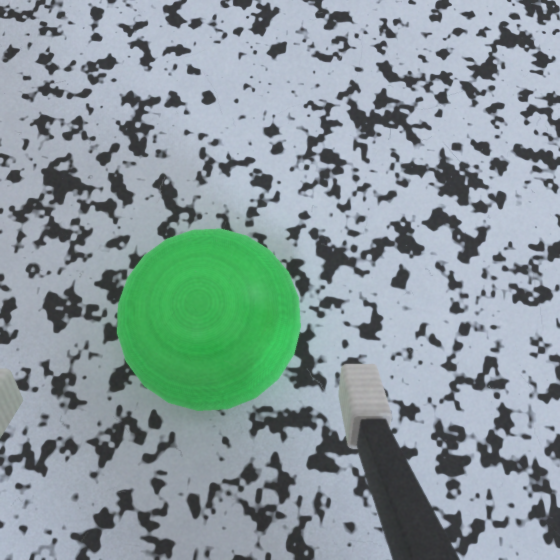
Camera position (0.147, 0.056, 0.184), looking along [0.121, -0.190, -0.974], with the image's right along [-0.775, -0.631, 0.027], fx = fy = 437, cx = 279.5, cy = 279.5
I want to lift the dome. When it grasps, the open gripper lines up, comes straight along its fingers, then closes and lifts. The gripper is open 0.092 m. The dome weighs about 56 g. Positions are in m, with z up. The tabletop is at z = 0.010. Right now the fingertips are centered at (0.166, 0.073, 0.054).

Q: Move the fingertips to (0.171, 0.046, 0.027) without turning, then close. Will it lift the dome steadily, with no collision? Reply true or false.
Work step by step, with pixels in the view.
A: Open fingertips: (106, 314) and (361, 311)
Their height above the table: 0.017 m
Way in: clear.
The fingers overlap it by 0.023 m from their tips.
Width at the pads: 0.063 m
Once gripped, the pads press on it about 25° from head-on.
Weight: about 56 g
Center of mass: (207, 313)
The pads can hold that.
Answer: true
